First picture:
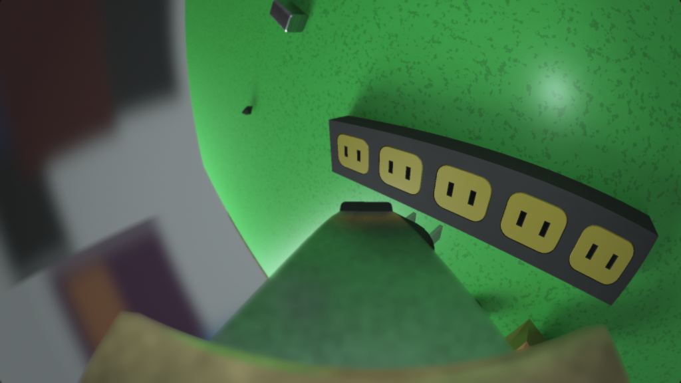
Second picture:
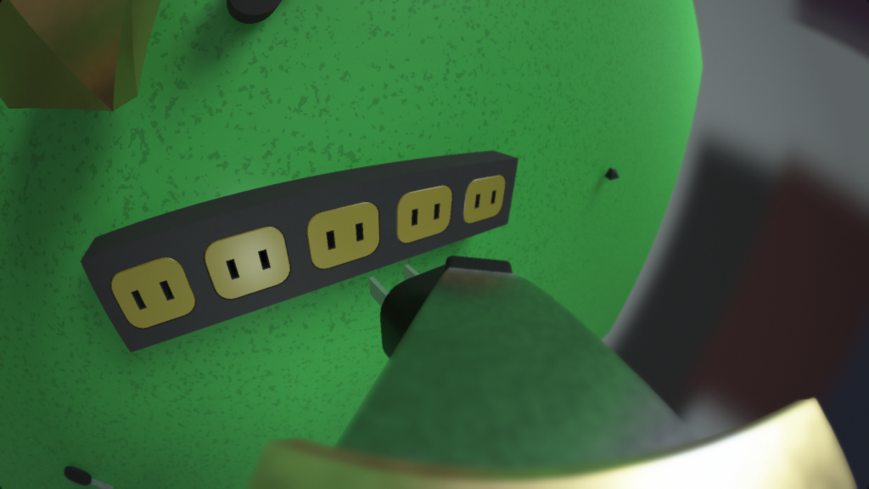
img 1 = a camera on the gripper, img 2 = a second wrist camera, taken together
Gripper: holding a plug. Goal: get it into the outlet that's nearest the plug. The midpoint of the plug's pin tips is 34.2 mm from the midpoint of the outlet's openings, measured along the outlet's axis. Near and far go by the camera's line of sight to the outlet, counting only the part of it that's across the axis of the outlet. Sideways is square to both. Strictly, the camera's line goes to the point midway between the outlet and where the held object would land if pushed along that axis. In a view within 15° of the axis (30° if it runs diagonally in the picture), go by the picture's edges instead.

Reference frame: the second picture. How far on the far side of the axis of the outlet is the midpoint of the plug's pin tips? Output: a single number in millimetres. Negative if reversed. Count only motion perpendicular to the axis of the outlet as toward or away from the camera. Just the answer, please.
0
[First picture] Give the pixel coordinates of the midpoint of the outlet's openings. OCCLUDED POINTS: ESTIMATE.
(461, 193)
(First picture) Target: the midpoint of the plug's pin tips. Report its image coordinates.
(427, 224)
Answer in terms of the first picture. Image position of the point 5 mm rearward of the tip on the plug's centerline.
(420, 230)
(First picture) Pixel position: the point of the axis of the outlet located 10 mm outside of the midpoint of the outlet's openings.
(452, 201)
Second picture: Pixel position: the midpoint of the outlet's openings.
(345, 236)
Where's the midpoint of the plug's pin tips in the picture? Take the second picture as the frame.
(388, 278)
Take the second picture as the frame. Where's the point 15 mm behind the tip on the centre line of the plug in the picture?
(415, 304)
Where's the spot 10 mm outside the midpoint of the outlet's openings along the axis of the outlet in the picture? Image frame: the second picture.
(356, 246)
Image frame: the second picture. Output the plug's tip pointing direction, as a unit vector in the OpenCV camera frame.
[-0.61, -0.42, 0.67]
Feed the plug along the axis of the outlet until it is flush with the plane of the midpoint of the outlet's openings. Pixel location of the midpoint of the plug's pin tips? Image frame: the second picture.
(345, 235)
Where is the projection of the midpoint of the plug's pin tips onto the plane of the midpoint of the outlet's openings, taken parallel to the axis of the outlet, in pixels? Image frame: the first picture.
(460, 194)
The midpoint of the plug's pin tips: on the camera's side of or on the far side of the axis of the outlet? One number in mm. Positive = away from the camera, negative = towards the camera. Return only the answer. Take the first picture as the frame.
0
